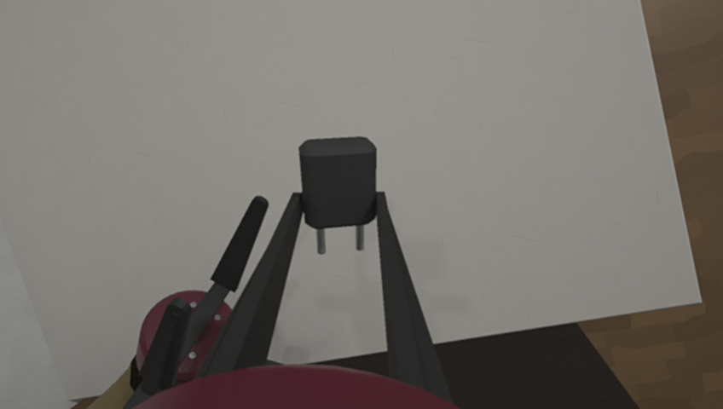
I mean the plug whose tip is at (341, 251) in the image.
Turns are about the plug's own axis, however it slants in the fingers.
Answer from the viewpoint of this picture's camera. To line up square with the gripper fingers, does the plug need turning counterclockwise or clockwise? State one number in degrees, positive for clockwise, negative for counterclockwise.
9
